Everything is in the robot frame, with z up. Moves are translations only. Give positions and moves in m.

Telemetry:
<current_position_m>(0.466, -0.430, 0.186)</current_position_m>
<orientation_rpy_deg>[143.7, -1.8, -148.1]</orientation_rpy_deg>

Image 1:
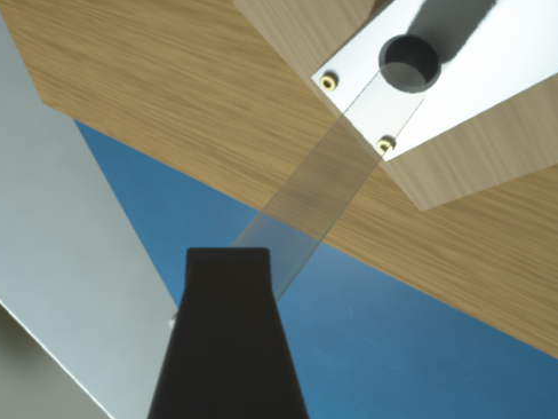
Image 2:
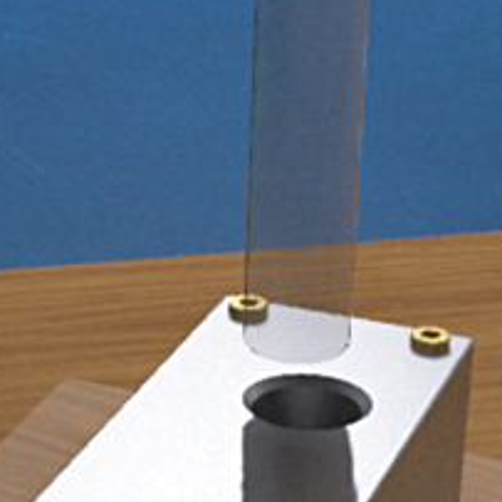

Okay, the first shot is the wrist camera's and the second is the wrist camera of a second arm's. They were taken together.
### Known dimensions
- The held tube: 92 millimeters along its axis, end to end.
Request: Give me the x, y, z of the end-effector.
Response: (0.466, -0.430, 0.186)
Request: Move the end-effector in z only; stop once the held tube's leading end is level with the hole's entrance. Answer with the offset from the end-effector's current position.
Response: (0.000, 0.000, -0.008)
